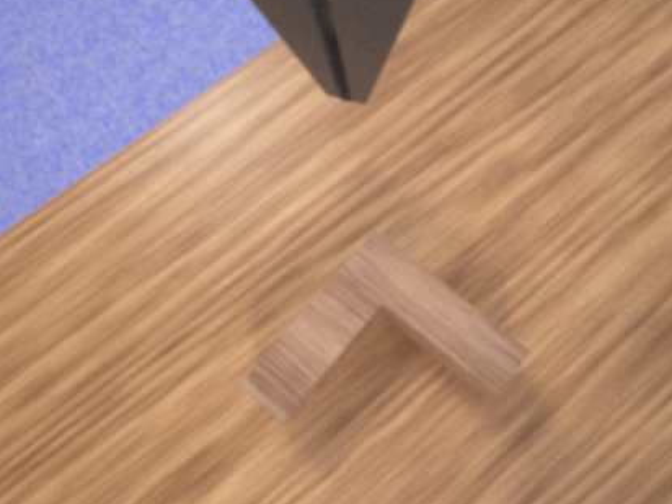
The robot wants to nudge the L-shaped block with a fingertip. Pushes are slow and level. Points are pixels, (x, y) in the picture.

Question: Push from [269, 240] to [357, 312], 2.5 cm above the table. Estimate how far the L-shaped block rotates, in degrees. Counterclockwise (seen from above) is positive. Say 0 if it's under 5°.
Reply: 0
